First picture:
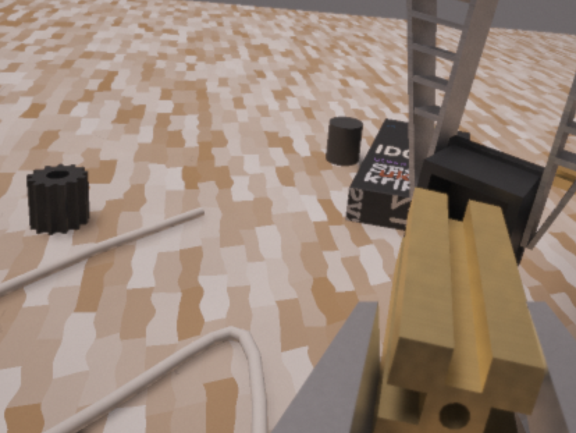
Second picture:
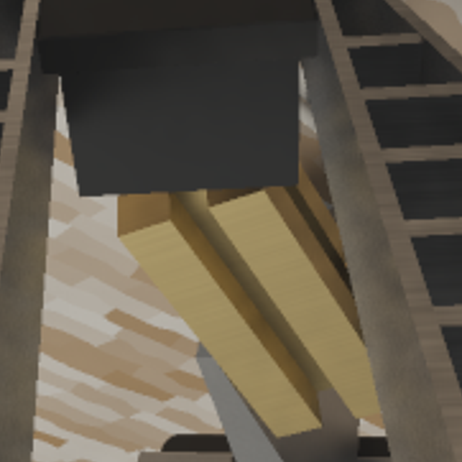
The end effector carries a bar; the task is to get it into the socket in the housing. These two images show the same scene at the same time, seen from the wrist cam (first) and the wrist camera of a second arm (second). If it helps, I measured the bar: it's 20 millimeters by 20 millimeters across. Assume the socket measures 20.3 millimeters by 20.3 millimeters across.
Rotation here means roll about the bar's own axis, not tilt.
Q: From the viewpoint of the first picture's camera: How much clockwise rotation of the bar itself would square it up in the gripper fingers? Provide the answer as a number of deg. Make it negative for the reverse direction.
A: -14
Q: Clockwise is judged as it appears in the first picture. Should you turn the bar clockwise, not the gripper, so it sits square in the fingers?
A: no
